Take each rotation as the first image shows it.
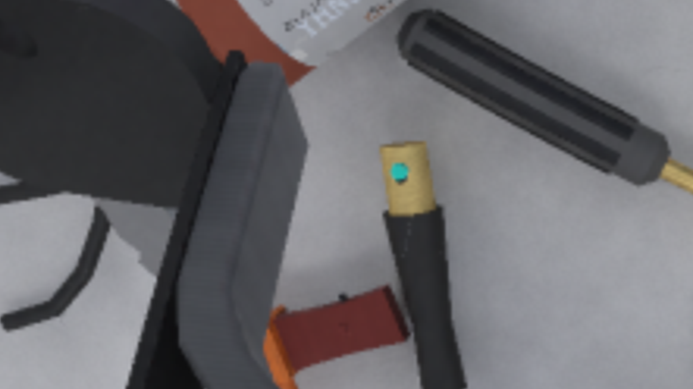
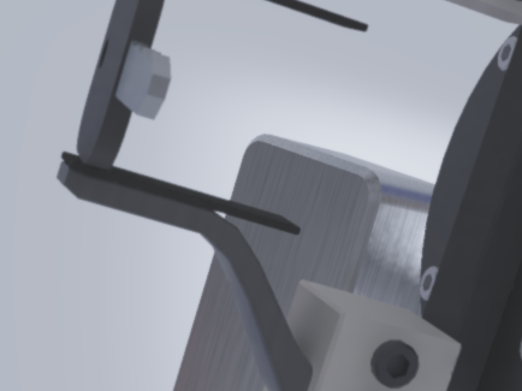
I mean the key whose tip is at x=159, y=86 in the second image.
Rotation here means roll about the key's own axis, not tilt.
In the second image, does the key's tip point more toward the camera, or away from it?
Toward
